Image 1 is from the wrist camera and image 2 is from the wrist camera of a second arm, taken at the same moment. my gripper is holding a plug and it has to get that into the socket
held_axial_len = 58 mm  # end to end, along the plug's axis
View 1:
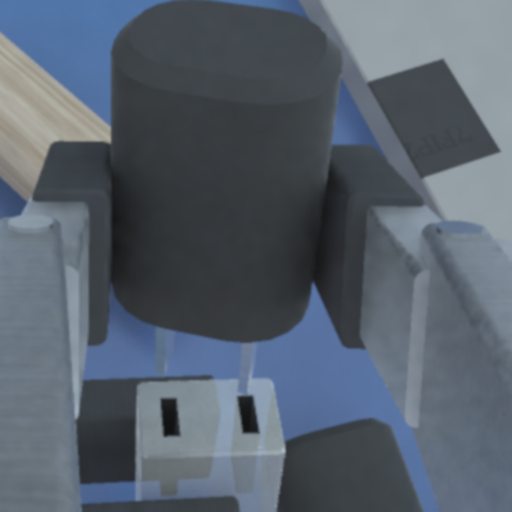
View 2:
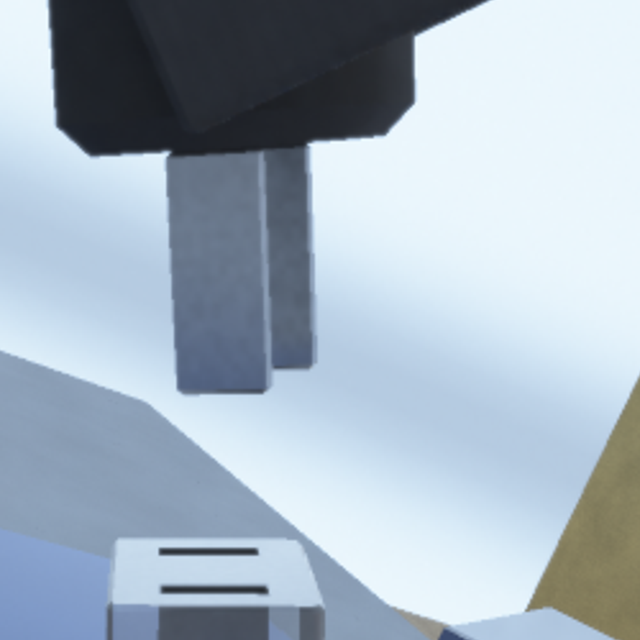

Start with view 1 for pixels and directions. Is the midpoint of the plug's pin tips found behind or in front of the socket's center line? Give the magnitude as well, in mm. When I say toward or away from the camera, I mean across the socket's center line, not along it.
2.7 mm in front

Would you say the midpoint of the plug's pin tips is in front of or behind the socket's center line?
in front

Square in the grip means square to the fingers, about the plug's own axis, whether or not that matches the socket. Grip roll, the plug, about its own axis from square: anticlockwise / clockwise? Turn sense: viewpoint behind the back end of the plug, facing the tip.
clockwise

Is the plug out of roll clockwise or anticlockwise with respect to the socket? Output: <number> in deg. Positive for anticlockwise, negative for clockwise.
-18

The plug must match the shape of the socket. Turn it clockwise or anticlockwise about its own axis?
anticlockwise

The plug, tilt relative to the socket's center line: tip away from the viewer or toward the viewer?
toward

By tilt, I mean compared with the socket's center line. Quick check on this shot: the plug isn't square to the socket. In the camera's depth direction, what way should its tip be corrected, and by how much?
Away from the camera, 4°

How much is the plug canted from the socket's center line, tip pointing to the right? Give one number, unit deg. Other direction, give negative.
0

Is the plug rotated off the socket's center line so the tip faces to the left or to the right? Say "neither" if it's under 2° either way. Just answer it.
neither

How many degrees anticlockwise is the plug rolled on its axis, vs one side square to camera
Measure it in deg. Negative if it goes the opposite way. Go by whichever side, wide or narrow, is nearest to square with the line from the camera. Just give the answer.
-9
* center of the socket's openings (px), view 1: (209, 415)
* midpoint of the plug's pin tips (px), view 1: (204, 370)
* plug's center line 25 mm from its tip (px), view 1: (213, 244)
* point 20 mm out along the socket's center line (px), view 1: (216, 331)
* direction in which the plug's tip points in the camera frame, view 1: [-0.02, 0.84, 0.54]
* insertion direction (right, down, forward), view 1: [-0.01, 0.80, 0.60]
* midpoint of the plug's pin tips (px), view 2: (250, 381)
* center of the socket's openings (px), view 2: (211, 569)
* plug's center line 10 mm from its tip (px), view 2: (244, 236)
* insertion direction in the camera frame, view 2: [0.00, 0.96, 0.26]
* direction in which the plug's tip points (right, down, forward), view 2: [0.07, 0.96, 0.26]
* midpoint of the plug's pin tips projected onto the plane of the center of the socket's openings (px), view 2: (245, 574)
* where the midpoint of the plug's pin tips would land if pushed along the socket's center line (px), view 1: (200, 428)
